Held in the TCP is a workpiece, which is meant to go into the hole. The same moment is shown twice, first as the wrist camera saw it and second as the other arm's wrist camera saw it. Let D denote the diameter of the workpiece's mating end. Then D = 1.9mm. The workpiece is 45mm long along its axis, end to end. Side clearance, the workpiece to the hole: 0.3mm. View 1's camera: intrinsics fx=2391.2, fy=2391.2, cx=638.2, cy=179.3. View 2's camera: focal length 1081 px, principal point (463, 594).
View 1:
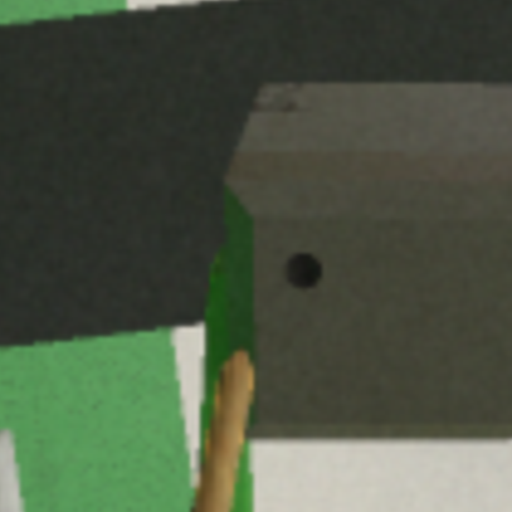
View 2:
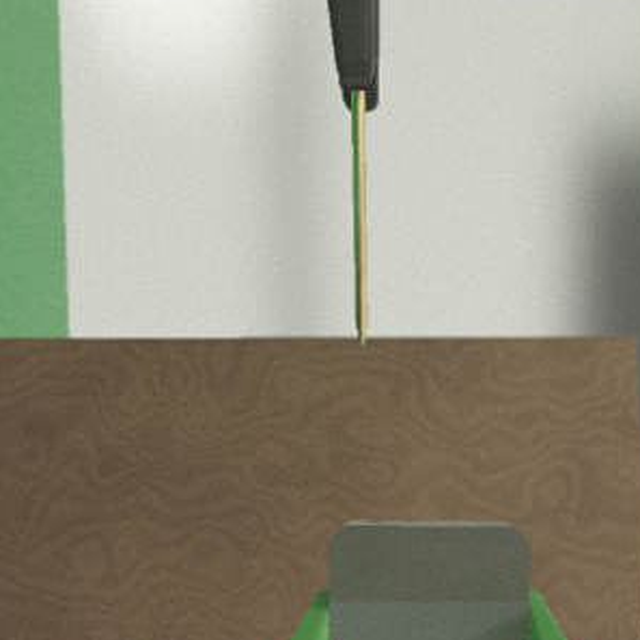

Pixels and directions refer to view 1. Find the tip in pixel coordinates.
(242, 351)
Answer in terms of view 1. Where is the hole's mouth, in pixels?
(303, 271)
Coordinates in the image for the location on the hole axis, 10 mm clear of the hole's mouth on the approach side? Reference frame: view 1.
(292, 318)
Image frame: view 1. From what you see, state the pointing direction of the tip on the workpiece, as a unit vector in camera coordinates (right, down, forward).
[-0.06, -0.40, 0.91]
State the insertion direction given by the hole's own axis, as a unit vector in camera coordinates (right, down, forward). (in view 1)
[-0.07, -0.26, 0.96]
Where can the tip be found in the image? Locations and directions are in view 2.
(362, 345)
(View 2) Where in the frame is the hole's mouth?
(372, 521)
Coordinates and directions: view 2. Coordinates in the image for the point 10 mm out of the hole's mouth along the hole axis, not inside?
(372, 450)
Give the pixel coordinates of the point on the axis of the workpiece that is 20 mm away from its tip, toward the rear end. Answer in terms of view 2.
(359, 195)
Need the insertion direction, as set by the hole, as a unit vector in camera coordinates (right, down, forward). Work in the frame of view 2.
[-0.01, 0.99, 0.12]
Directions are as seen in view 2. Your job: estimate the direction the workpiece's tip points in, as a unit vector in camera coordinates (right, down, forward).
[-0.01, 0.96, 0.27]
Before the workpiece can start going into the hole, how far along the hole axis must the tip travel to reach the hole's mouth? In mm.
24.8 mm
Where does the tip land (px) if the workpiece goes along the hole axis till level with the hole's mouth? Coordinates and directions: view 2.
(362, 520)
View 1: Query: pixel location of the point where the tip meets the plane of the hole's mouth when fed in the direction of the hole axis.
(277, 228)
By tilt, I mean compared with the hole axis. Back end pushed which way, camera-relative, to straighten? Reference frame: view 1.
Toward the camera.
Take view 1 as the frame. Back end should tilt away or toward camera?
toward
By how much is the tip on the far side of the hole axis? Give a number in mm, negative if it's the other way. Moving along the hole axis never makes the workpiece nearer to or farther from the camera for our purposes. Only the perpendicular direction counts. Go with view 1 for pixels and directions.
-2.4
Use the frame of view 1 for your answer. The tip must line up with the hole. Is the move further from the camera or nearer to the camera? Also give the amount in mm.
2.4 mm further
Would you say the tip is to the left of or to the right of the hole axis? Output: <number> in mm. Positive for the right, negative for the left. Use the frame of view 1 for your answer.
-2.3
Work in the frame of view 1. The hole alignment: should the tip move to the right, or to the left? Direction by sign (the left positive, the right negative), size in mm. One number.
-2.3
